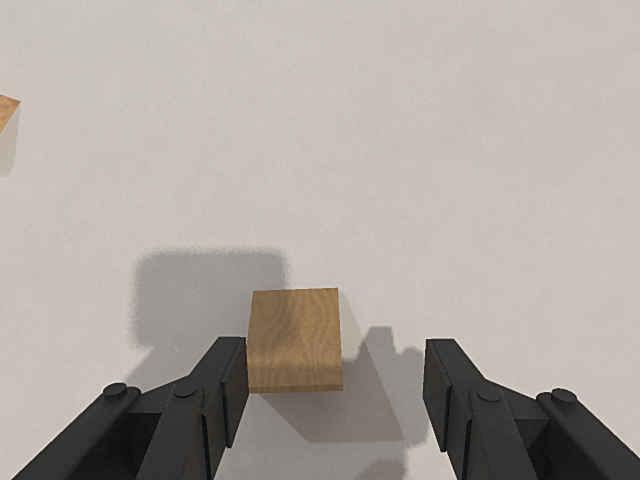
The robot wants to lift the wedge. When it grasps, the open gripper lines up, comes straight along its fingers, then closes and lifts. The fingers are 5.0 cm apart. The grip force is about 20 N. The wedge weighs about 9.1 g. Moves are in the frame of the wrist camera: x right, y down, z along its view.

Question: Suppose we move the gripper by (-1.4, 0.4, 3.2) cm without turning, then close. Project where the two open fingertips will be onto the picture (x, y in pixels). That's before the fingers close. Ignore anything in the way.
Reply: (225, 350) and (363, 352)

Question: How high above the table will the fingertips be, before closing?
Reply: 0.9 cm

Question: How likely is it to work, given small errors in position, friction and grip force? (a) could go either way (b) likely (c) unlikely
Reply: b

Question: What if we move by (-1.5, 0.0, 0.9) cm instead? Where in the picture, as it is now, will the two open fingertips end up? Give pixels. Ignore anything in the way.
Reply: (204, 357) and (366, 358)

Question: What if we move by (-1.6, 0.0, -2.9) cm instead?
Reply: (149, 406) and (381, 410)
